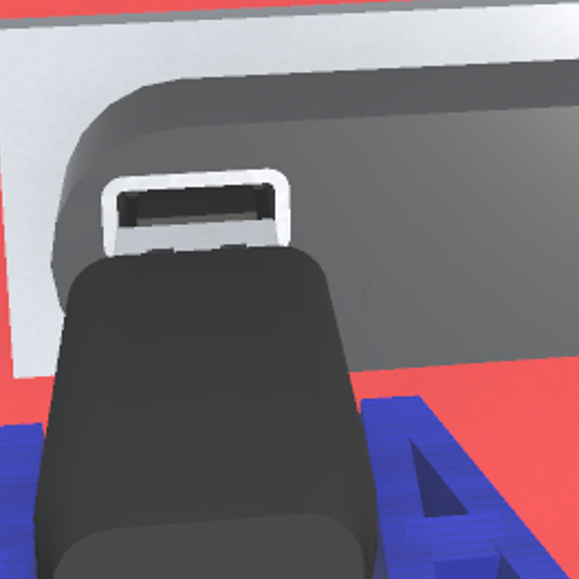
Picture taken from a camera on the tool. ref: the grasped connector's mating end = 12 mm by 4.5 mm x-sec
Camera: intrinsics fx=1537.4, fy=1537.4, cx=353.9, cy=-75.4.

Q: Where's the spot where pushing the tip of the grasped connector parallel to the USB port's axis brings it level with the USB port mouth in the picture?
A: (195, 216)
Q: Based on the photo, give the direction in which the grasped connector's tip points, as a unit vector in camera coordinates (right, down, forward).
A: [-0.12, -0.18, 0.98]
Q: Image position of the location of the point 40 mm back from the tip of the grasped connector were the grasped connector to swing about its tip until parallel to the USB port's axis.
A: (209, 564)
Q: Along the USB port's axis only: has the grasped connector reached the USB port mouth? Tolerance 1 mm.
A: no
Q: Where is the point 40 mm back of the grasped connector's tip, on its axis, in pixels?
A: (208, 557)
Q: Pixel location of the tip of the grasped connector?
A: (196, 250)
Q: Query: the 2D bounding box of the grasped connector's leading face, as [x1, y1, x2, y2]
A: [115, 217, 276, 283]
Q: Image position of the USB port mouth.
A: (197, 216)
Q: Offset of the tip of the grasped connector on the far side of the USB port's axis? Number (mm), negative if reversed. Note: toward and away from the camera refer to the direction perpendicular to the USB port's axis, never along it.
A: 0
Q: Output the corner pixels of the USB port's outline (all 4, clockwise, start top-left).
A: (116, 191), (274, 182), (276, 241), (119, 251)
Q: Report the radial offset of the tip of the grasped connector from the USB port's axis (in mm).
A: 0 mm
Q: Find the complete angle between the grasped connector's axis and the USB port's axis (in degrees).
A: 1°
